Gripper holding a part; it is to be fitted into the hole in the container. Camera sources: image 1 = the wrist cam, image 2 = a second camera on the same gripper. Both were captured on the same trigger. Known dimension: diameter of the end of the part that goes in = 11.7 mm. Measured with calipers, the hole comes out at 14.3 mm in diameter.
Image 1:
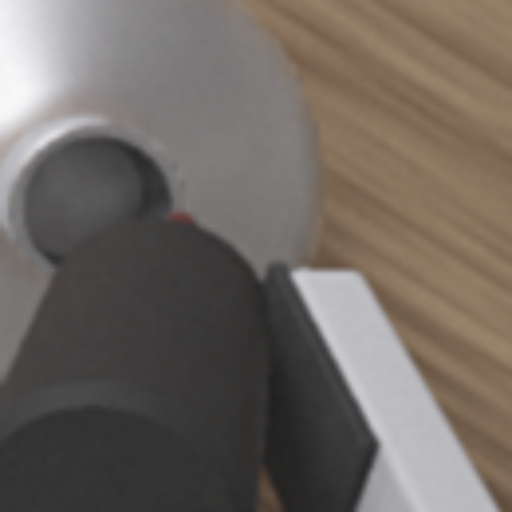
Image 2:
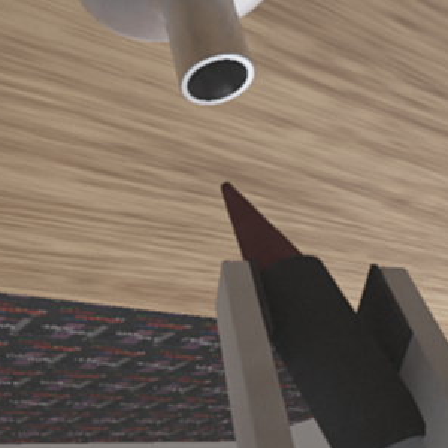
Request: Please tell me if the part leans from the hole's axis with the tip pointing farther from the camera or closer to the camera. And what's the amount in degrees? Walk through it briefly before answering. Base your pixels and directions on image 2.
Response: If it were straight, the part would be seen about 60° from end-on
It's seen about 53° from end-on
Its back end leans 60 - 53 = 7° closer to the camera, so its tip points farther from the camera
So: 7 degrees farther
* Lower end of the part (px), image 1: x=181, y=225
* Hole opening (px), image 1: x=97, y=208
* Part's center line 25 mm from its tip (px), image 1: x=156, y=316
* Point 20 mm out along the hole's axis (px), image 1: x=119, y=221
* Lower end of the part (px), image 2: x=225, y=185
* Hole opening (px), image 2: x=217, y=80
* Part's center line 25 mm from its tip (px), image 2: x=282, y=277
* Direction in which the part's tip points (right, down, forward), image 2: [-0.31, -0.73, 0.61]
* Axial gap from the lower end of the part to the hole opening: 27.3 mm
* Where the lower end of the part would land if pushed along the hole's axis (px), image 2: x=199, y=83
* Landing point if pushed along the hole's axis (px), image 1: x=140, y=205
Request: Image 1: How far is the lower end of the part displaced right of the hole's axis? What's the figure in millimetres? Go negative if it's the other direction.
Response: 4.1
